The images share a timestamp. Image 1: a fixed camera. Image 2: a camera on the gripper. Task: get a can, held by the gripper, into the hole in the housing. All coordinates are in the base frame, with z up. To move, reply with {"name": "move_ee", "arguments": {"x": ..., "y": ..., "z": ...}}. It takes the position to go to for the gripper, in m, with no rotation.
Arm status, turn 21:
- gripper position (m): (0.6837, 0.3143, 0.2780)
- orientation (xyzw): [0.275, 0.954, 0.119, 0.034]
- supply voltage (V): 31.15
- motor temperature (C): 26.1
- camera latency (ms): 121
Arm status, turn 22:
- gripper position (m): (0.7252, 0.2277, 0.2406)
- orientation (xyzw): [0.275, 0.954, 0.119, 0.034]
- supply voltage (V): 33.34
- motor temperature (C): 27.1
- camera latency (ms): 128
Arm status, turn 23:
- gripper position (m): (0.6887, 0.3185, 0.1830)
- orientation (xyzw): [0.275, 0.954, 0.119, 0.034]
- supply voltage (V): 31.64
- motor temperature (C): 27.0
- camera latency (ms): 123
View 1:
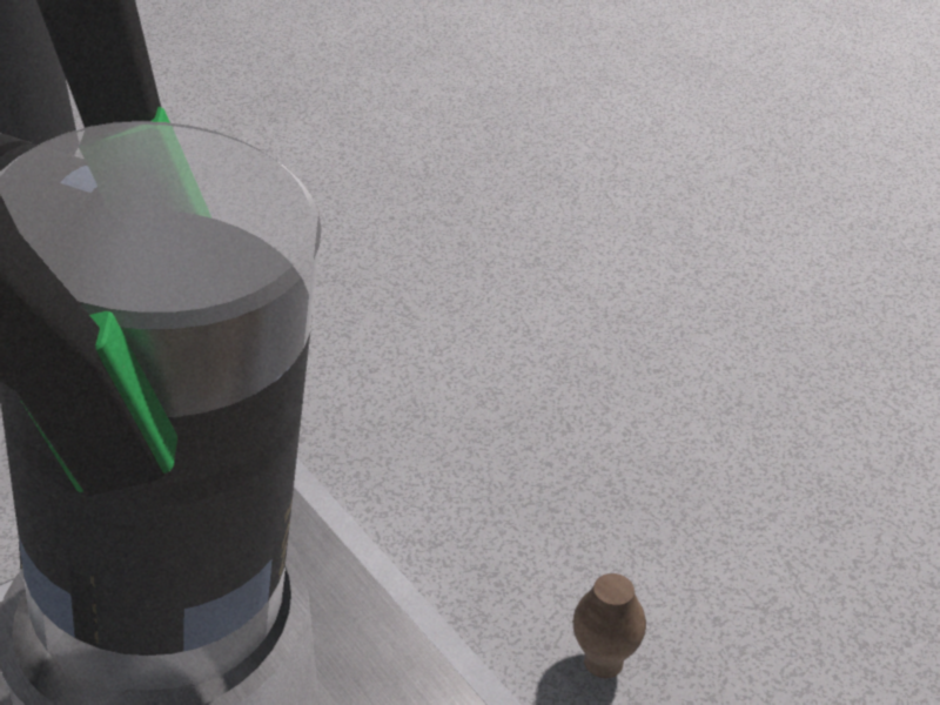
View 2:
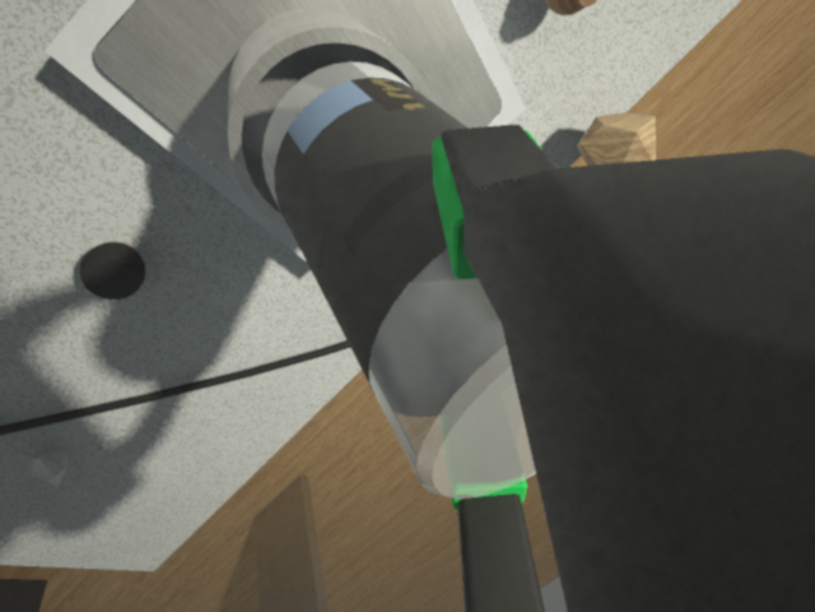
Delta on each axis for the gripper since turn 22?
(-0.0365, 0.0908, -0.0576)
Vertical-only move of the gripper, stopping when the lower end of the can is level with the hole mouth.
{"name": "move_ee", "arguments": {"x": 0.6887, "y": 0.3185, "z": 0.1768}}
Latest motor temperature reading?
27.0 C
